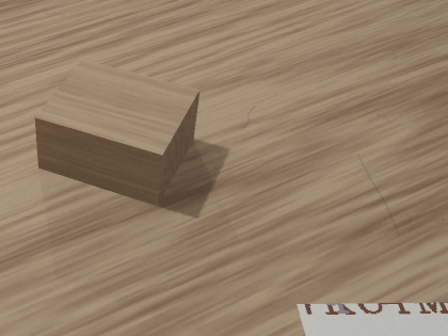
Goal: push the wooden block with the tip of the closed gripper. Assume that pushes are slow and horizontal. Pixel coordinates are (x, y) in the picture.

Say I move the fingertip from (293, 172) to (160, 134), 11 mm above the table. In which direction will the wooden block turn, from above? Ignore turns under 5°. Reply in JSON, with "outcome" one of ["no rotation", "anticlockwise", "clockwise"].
{"outcome": "no rotation"}

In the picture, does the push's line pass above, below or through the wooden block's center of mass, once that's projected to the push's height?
Through it

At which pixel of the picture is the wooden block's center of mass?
(118, 129)
